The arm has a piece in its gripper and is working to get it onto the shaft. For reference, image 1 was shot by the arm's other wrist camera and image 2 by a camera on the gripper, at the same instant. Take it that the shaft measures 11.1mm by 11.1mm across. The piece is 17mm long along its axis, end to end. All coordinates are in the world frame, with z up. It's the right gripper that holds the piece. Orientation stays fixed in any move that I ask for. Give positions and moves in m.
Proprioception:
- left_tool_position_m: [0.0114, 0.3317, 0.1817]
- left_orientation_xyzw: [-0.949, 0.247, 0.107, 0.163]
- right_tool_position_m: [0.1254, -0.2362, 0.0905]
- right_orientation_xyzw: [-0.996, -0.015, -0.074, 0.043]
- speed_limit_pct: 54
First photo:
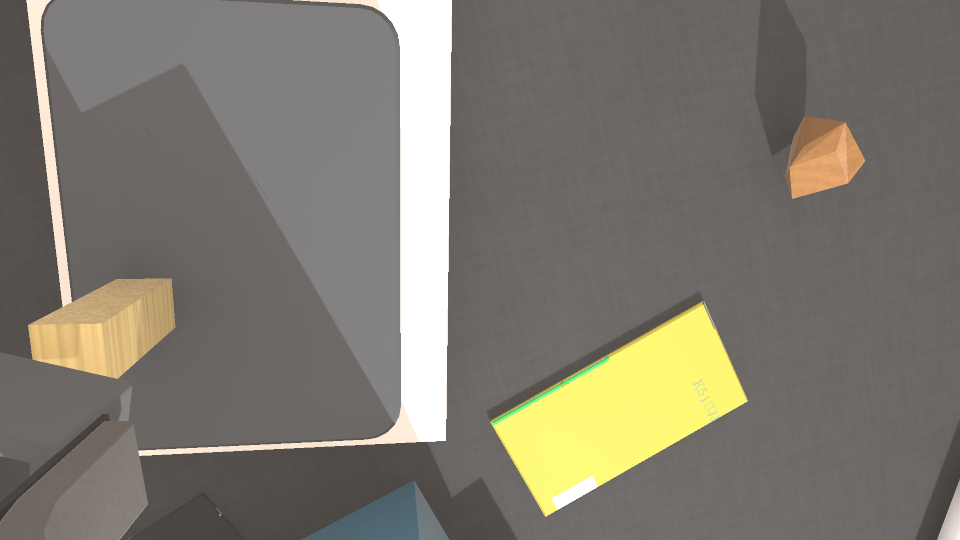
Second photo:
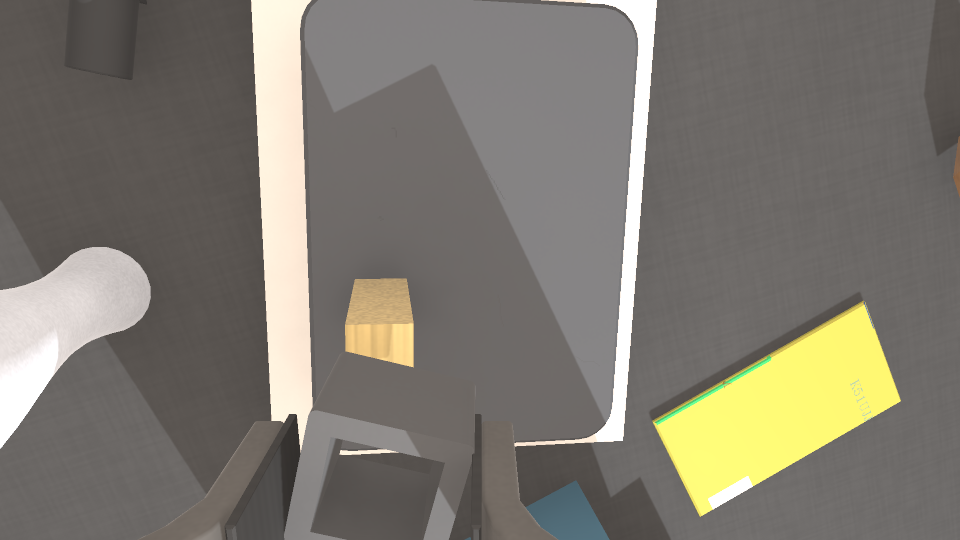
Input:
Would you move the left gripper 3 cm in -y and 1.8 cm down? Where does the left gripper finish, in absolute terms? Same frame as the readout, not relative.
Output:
[0.0114, 0.3017, 0.1637]
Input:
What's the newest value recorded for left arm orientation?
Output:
[-0.949, 0.247, 0.107, 0.163]
